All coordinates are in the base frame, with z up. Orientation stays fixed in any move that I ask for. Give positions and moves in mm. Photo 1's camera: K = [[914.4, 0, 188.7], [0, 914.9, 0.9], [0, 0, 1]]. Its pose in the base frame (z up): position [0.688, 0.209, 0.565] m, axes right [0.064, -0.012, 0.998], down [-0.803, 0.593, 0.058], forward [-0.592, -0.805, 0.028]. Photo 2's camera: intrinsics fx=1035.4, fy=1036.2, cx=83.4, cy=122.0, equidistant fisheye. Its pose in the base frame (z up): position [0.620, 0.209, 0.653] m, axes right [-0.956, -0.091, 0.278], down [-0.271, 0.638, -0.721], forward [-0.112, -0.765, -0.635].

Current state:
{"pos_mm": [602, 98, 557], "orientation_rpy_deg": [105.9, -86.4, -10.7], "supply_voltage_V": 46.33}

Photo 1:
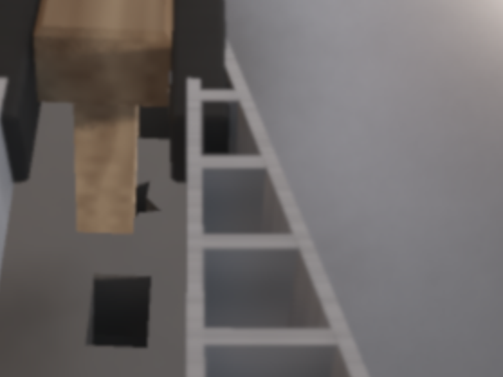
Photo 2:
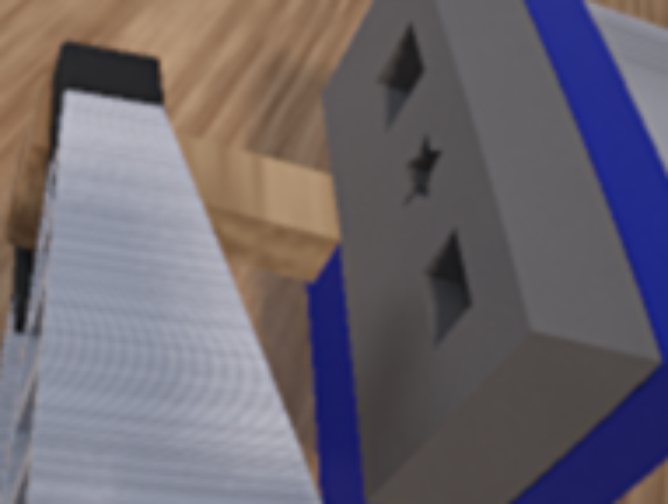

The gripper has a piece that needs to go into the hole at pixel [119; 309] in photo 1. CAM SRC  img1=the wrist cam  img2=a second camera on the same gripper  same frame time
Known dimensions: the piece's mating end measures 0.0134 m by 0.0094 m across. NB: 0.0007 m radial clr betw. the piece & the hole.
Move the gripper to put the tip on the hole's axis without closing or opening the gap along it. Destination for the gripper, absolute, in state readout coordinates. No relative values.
[602, 107, 560]
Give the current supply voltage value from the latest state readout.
46.33 V
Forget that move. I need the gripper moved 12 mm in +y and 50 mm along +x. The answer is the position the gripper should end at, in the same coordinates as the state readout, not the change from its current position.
[652, 110, 557]
